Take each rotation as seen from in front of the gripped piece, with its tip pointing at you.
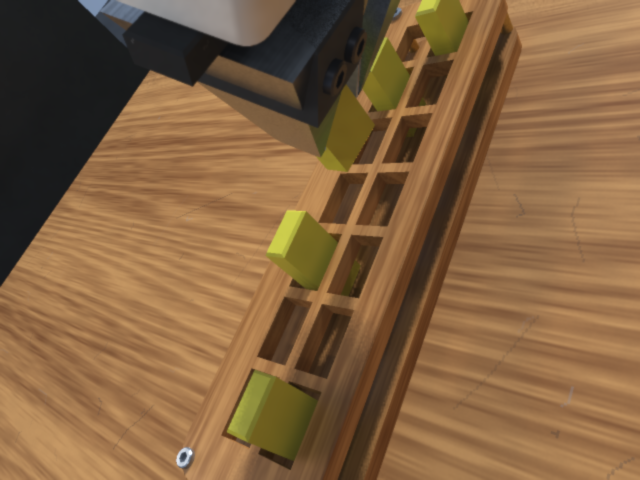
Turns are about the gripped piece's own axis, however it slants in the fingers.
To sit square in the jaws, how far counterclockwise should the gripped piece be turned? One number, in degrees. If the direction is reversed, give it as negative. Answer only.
-7
